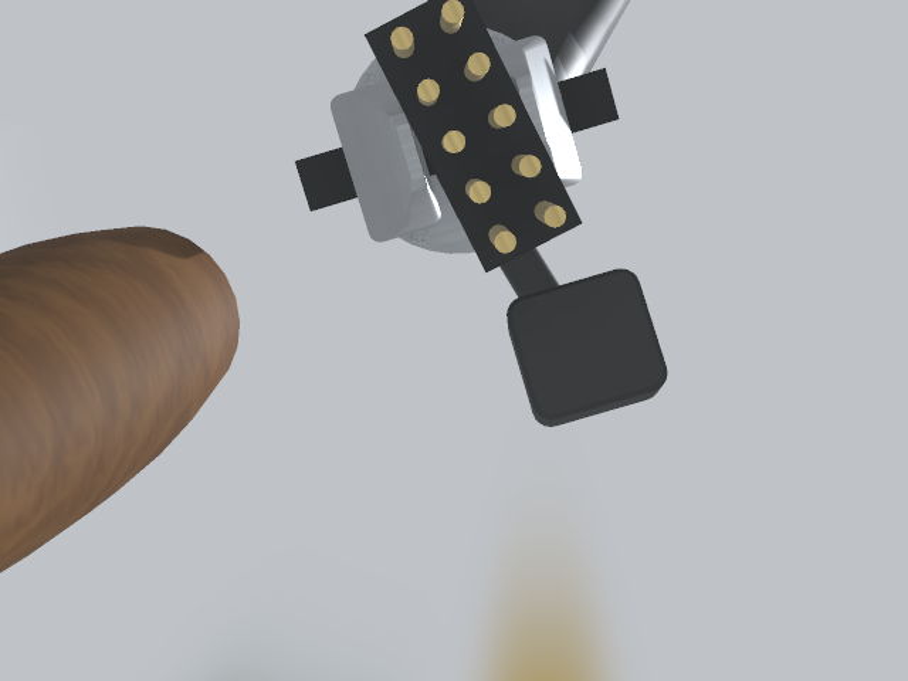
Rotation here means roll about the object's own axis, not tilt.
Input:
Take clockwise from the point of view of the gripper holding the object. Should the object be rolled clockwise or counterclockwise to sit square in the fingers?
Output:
counterclockwise
